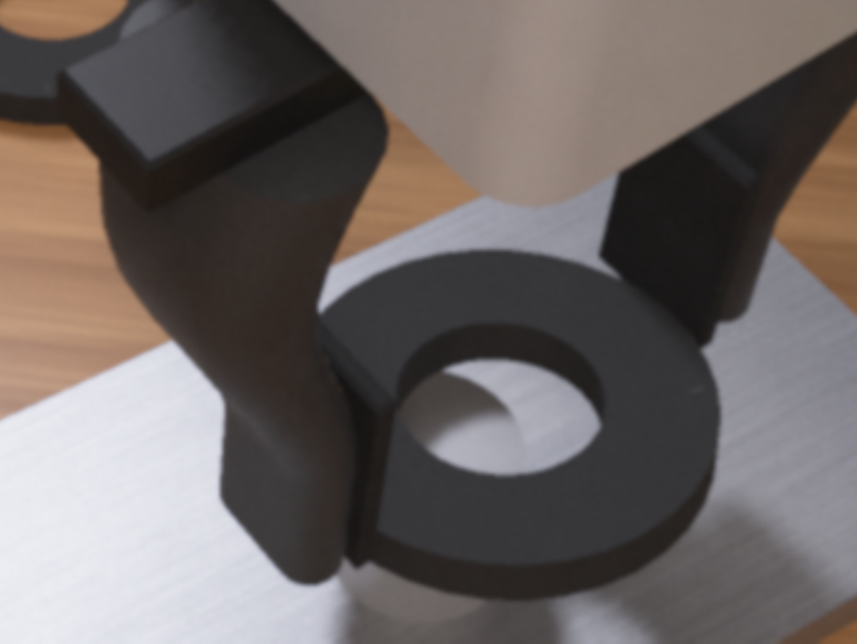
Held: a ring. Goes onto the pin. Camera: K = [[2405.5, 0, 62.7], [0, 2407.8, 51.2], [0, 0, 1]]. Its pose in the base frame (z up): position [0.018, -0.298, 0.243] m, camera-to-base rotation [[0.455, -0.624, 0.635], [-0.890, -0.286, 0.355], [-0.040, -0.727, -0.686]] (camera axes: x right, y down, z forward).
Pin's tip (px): (427, 444)
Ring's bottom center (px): (498, 433)
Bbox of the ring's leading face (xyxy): [286, 286, 716, 602]
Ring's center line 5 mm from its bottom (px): (499, 402)
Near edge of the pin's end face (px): (417, 522)
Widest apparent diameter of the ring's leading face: 430 px
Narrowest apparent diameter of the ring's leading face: 314 px
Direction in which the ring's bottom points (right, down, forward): [0.09, 0.78, 0.61]
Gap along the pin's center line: 4.5 mm
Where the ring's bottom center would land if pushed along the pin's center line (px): (494, 458)
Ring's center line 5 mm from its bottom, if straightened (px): (502, 405)
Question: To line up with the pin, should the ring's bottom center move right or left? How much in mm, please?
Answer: Left, 7.5 mm
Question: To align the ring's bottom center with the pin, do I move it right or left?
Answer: Left
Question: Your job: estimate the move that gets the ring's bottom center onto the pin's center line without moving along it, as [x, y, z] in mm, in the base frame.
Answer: [-1.2, 7.4, 0.0]
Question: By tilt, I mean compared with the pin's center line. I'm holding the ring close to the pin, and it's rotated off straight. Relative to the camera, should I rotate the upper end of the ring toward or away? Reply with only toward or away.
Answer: toward
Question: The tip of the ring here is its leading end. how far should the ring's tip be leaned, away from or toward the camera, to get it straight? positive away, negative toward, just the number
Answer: +5°
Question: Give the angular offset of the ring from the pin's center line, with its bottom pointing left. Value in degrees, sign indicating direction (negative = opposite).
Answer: -4
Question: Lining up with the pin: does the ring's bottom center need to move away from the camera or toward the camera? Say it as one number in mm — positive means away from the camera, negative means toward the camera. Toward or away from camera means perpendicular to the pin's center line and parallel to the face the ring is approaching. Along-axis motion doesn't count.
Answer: +0.7
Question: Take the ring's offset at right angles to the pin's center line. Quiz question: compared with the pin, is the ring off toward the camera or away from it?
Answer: Toward it
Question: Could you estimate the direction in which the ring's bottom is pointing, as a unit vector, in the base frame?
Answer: [-0.06, -0.08, -0.99]
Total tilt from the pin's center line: 6°
